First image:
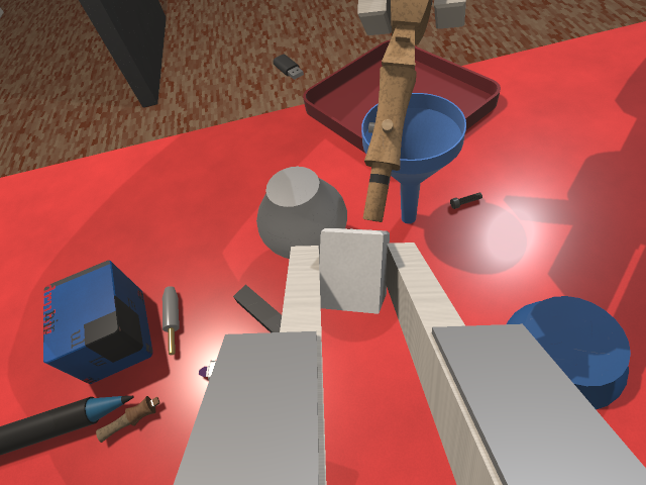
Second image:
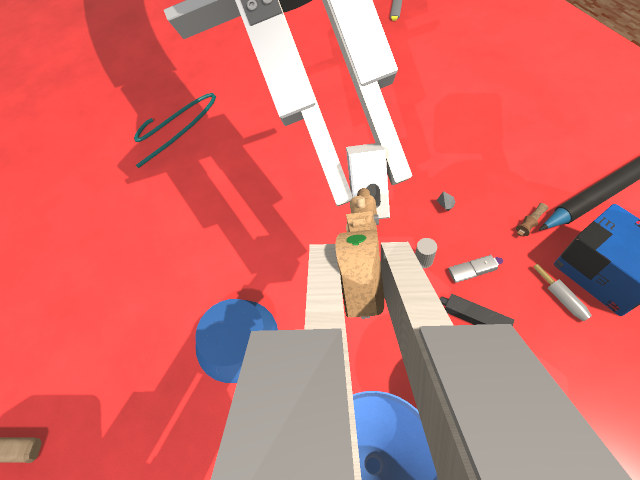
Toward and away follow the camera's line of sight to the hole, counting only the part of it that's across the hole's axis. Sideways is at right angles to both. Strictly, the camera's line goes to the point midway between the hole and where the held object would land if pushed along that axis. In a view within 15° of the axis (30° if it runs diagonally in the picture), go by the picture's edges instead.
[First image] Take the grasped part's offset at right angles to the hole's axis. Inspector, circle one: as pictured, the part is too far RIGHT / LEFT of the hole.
Right

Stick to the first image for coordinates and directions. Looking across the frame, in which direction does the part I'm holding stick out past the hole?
To the right.

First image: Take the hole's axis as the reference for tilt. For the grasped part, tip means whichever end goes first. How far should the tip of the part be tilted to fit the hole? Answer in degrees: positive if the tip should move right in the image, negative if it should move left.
+7°

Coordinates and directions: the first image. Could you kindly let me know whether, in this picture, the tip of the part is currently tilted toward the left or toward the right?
The tip is tilted toward the left.
